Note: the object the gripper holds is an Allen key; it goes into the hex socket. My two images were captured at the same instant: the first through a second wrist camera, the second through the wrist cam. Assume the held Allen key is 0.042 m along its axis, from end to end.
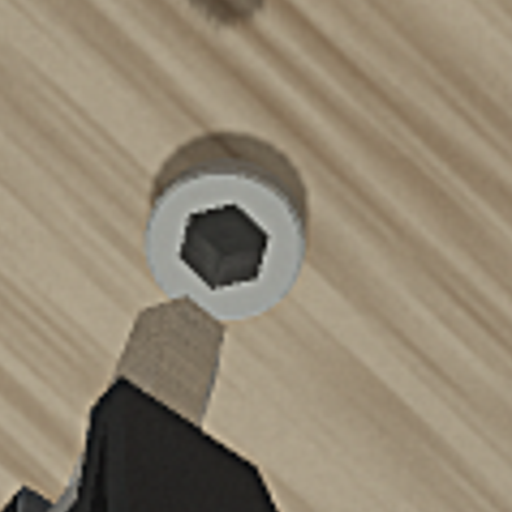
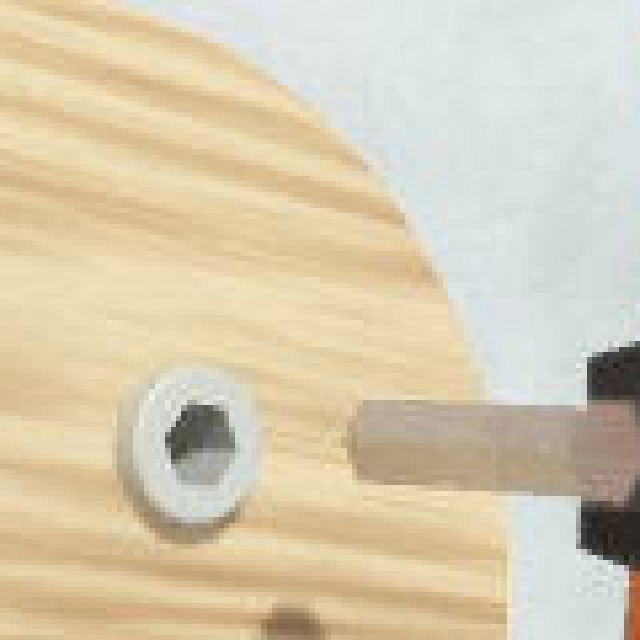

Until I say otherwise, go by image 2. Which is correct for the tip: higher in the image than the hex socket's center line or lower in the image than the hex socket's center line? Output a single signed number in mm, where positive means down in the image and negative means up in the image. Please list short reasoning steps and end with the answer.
Tip at [374, 441], hex socket at [201, 445]
Gap along the axis ≈ 21.3 mm
Pushed straight in, it lands at [206, 434]
Its miss has a component of 11.8 px up in the image
Scale that way ≈ 11.84 px/mm
Offset = 11.8 / 11.84 = 1.0 mm
Answer: -1.0
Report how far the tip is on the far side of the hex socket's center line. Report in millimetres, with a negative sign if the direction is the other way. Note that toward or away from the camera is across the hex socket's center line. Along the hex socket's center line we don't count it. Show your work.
Image 2: tip at [374, 441], hex socket at [201, 445]
Image 1: tip at [179, 339], hex socket at [223, 246]
Let g be the gap along the axis, d the offset away from image 2's camera, and s the offset downward in image 2
s ≈ -1.0 mm
In image 2 it looks 13.5 mm out along the axis: 0.62 g + 0.78 d = 13.5
In image 1 it looks -0.7 mm across the axis (right is positive): -0.94 d + 0.33 s = -0.7
Solving: g = 21.3 mm, d = 0.4 mm
Answer: +0.4
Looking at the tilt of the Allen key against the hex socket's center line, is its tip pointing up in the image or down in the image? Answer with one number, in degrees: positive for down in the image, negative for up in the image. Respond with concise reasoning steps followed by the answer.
Tip at [374, 441]
20 mm back along its center line: [554, 451]
If it were straight, that would be at [555, 449]
The difference has a component of 1.5 px down in the image
At about 13.54 px/mm, that's 1.5 / 13.54 = 0.1 mm
Its rear end leans asin(0.1 / 20) = 0° that way
Answer: 0
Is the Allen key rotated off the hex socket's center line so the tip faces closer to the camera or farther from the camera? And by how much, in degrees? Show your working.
If it were straight, the Allen key would be seen about 42° from end-on
It's seen about 42° from end-on
Its rear end leans 42 - 42 = 0°
Answer: 0°
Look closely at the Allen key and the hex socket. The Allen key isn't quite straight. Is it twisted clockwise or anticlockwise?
anticlockwise
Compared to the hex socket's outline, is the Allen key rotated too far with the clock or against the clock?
against
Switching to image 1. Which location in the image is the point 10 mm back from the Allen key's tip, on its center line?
[162, 386]
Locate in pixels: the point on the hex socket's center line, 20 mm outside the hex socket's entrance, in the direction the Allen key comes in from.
[194, 327]
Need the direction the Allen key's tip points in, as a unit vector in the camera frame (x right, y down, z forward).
[0.14, -0.35, 0.92]
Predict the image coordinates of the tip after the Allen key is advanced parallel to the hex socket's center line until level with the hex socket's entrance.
[212, 252]
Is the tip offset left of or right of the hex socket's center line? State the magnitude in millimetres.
0.7 mm left
